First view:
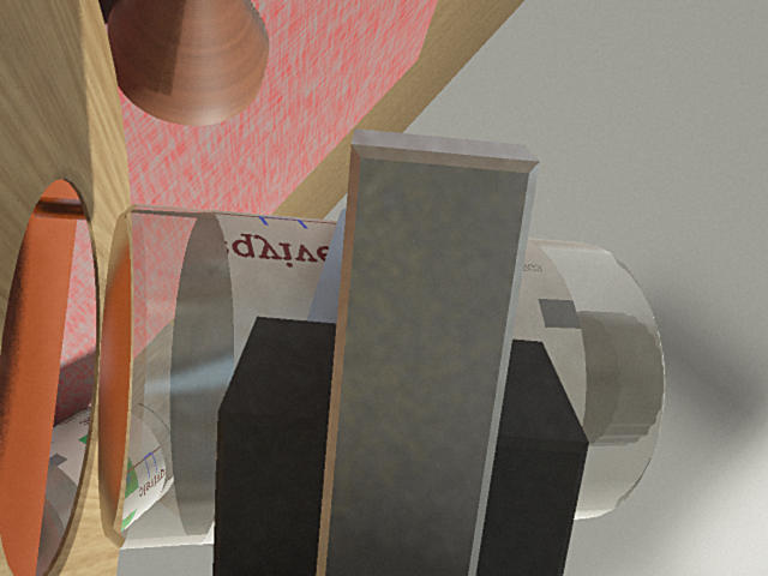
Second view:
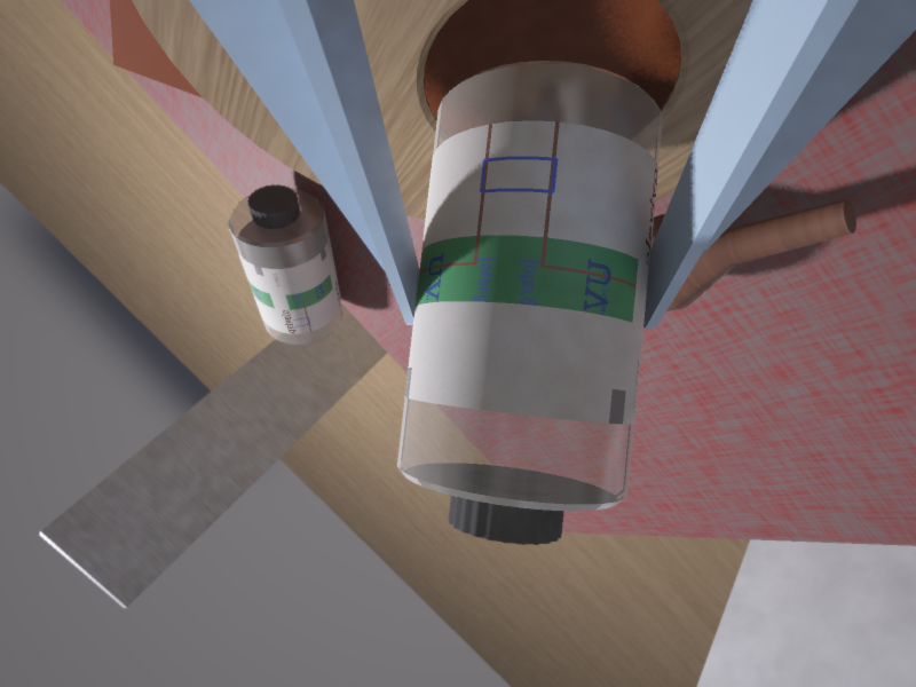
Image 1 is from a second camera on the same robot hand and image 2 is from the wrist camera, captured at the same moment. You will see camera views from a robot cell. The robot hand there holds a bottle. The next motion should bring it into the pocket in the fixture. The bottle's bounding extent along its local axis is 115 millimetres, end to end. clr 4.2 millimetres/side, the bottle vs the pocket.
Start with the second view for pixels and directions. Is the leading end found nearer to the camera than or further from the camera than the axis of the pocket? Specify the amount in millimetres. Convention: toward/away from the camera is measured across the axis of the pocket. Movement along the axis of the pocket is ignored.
3 mm further
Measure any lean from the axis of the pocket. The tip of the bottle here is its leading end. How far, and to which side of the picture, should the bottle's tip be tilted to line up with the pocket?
6° to the left
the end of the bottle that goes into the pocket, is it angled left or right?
right
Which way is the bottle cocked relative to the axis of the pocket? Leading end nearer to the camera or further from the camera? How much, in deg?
14° nearer
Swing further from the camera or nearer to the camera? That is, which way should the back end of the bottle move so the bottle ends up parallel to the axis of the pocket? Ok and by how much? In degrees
14° nearer
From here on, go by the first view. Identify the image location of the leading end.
(112, 372)
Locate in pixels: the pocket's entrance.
(63, 377)
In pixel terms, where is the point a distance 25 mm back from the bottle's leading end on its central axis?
(245, 374)
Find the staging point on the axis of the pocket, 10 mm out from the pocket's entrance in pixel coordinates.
(121, 379)
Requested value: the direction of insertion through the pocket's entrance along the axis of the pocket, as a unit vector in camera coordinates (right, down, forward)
[-0.99, -0.05, -0.13]
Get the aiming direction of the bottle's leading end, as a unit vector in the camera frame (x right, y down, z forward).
[-0.92, -0.05, -0.39]
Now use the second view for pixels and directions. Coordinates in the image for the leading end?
(547, 122)
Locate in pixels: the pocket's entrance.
(547, 92)
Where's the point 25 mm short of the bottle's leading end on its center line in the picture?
(538, 207)
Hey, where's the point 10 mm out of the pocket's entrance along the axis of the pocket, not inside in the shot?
(547, 121)
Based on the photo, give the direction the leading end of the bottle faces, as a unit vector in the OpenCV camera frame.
[0.11, -0.99, 0.05]
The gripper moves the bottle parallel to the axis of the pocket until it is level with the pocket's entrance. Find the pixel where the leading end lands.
(546, 99)
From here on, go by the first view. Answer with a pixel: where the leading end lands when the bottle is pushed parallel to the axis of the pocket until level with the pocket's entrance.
(67, 370)
